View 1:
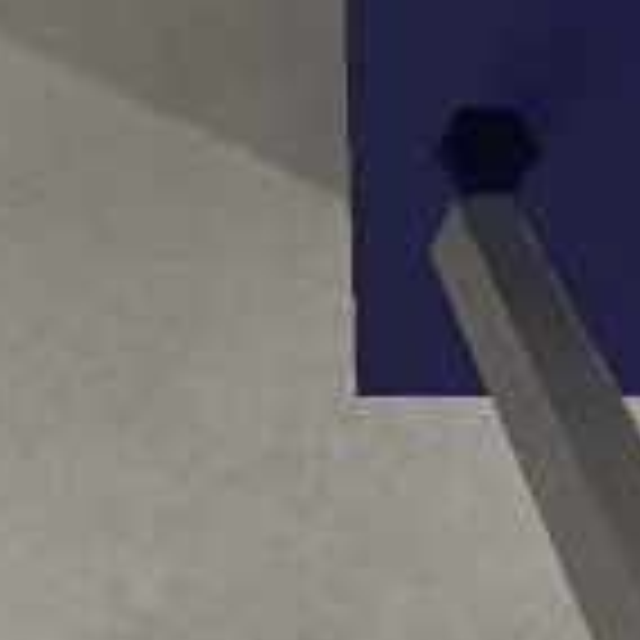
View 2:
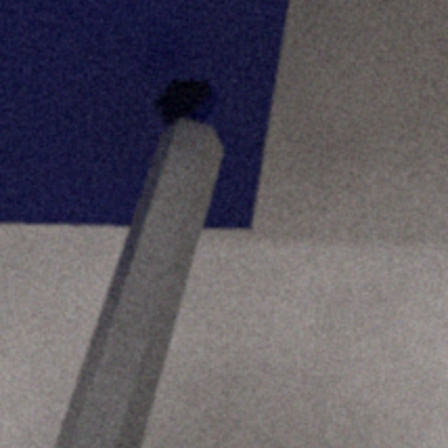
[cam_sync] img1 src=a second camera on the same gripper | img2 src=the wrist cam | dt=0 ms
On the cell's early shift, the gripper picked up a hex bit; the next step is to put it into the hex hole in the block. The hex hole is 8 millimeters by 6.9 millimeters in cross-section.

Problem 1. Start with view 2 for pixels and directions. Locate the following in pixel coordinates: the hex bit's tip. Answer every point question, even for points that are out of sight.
[193, 140]
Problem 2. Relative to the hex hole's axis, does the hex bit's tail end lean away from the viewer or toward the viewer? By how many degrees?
away, 1°
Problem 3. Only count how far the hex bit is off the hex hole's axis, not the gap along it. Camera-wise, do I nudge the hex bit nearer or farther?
farther
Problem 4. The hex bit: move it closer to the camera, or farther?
Farther
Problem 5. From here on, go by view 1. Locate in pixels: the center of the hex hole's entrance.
[486, 155]
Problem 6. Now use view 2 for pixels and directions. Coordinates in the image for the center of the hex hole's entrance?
[187, 106]
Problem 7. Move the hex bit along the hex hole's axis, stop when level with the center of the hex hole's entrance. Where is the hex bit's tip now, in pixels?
[182, 95]
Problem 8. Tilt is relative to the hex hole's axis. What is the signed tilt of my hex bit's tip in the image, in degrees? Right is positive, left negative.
21°
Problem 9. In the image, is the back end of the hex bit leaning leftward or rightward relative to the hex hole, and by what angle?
Leftward, 21°
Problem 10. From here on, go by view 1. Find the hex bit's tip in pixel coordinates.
[480, 239]
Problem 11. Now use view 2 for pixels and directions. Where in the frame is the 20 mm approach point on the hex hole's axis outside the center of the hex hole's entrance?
[214, 214]
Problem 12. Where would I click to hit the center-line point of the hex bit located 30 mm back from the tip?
[128, 346]
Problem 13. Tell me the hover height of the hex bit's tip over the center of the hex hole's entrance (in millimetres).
9.0 mm
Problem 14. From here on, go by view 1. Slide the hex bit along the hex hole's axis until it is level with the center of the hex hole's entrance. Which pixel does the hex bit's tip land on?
[497, 174]
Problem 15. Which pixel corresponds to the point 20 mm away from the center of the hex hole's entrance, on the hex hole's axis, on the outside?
[442, 309]
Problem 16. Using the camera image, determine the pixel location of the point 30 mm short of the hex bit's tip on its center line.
[583, 453]
